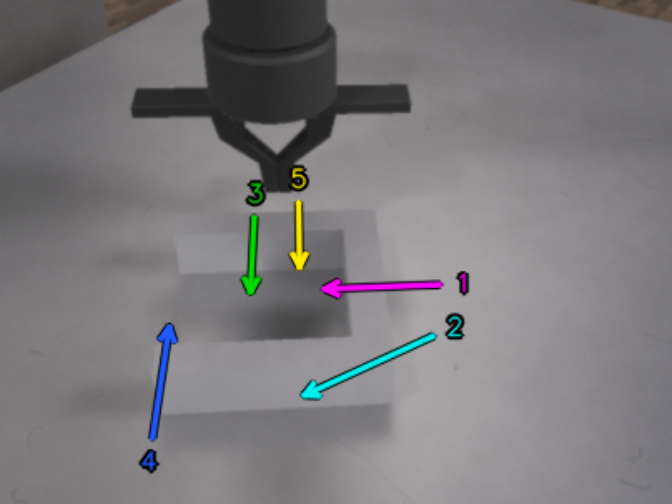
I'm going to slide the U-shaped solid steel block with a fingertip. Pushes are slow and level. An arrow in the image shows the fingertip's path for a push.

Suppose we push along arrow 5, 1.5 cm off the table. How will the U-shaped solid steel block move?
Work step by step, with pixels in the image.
The push goes from [298, 202] to [299, 267].
In the image, it goes mostly down.
The center of mass is at [302, 301]. Projected to the push's height, it's at [302, 294].
The push's line passes through the center of mass.
Pushing down, through the center of mass, slides it with almost no turn.
Answer: It slides along with almost no turn.
